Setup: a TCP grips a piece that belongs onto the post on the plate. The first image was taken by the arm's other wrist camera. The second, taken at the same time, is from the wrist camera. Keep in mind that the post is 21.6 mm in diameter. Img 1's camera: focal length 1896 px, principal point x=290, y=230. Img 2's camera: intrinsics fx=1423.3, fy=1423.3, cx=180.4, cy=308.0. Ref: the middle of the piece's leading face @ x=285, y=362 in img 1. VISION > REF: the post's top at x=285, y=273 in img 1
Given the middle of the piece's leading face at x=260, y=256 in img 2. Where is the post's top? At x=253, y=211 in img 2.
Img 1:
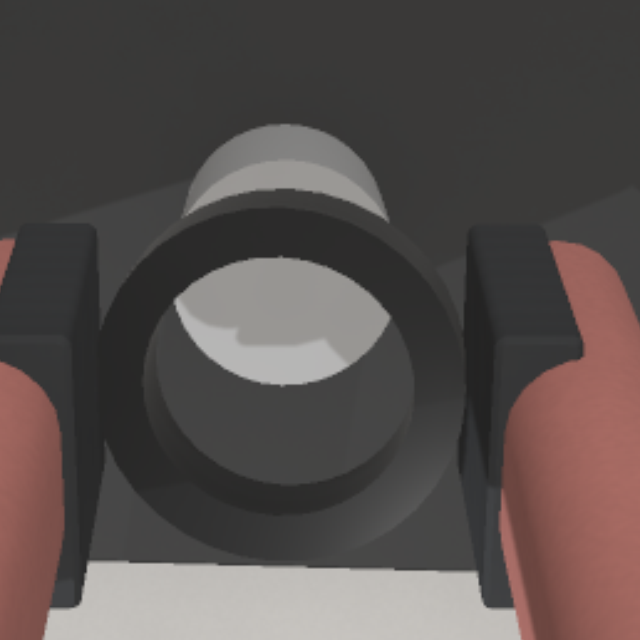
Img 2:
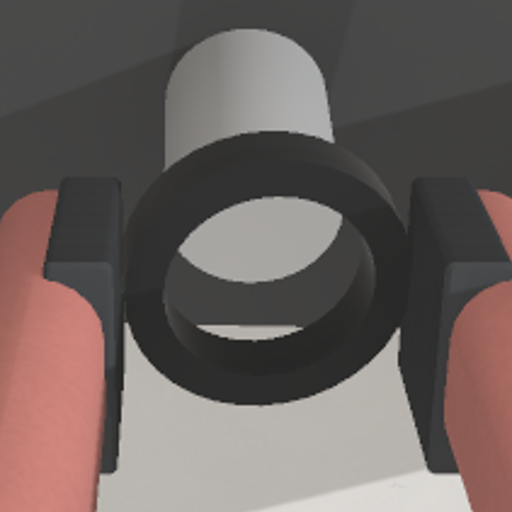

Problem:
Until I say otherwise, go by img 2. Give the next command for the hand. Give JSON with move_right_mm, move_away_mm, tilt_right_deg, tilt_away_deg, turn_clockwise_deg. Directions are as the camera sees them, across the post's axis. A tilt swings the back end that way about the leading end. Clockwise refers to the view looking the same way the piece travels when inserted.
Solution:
{"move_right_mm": -0.4, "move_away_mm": 4.6, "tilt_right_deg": -6, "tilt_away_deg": 4, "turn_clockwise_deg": 0}
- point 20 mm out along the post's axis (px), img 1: x=286, y=322
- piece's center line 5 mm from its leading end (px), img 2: x=267, y=280
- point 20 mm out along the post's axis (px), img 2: x=260, y=314
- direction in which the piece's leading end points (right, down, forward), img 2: [-0.10, -0.56, 0.82]
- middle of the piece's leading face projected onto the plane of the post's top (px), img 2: x=254, y=179
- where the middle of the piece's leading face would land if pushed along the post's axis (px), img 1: x=284, y=321

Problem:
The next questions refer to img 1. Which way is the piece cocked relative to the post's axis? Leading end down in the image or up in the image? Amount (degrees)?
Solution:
up, 4°

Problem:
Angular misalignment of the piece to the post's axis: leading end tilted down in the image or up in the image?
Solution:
up
